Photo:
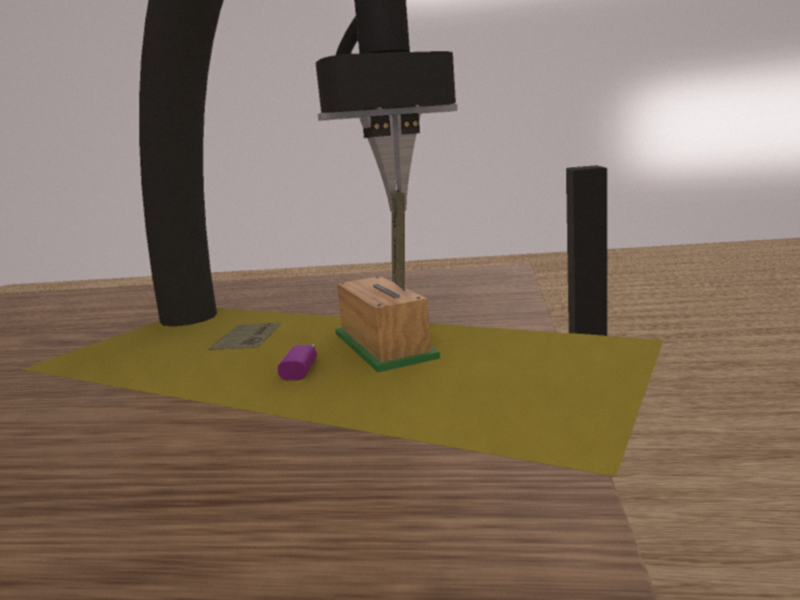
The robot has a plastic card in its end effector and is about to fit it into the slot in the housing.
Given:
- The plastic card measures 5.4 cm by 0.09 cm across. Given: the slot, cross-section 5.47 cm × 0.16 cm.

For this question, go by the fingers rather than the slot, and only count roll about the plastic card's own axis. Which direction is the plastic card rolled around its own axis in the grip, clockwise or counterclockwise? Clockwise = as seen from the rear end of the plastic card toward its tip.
Clockwise
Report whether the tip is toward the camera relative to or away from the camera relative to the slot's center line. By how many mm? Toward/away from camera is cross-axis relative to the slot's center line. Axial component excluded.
Hard to tell from this view: somewhere between 16.0 mm toward and 2.0 mm away. I'd look again from closer, or from another side.
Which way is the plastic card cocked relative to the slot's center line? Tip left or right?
Left
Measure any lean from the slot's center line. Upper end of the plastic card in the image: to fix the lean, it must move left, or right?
left
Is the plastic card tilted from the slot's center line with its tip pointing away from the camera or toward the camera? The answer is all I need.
Toward
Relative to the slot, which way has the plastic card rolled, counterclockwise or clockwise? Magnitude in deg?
Clockwise, 9 deg
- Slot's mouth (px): (385, 289)
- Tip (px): (398, 285)
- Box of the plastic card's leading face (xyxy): [392, 281, 404, 291]
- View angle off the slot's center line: 77 deg
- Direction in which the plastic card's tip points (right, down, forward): [0.01, 0.98, 0.21]
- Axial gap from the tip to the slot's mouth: 3.5 mm
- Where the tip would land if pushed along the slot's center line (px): (398, 289)
